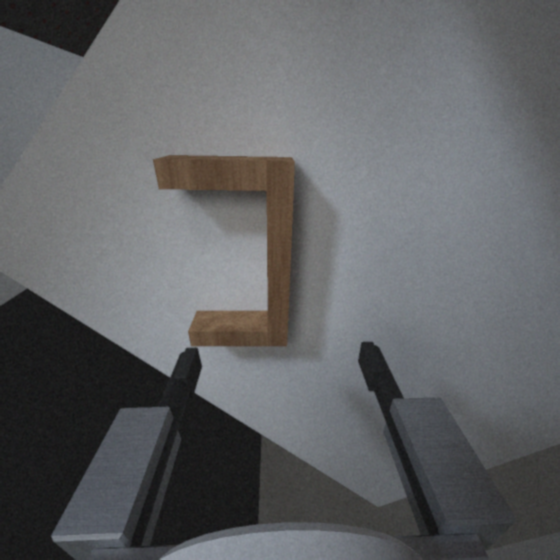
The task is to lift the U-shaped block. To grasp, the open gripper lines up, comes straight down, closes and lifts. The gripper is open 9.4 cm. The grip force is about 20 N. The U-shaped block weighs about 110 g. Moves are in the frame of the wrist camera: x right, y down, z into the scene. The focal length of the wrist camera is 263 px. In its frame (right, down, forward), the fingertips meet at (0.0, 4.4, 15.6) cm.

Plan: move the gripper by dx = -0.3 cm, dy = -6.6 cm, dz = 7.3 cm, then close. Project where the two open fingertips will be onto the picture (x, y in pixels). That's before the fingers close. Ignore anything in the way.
(222, 255) and (330, 252)

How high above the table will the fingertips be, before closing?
1.1 cm

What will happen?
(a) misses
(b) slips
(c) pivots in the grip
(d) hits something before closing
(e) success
e

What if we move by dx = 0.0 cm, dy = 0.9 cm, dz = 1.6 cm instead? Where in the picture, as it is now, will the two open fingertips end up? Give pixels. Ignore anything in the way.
(207, 363) and (351, 358)

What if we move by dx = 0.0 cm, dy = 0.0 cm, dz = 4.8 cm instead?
(219, 338) and (340, 334)

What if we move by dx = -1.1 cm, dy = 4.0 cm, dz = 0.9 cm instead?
(187, 417) and (338, 412)

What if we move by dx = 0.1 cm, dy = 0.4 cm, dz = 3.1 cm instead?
(214, 349) and (347, 344)
